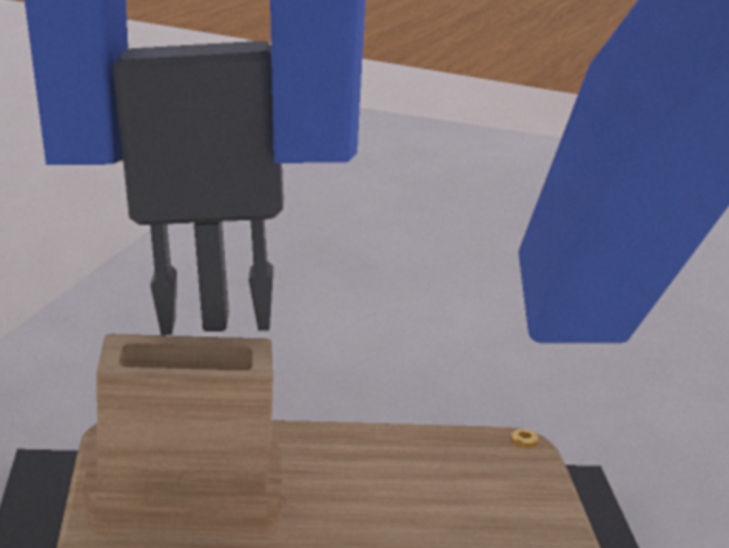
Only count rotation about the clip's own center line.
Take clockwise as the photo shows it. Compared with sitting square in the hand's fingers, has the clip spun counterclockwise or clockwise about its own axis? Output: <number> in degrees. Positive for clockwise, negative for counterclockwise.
-9
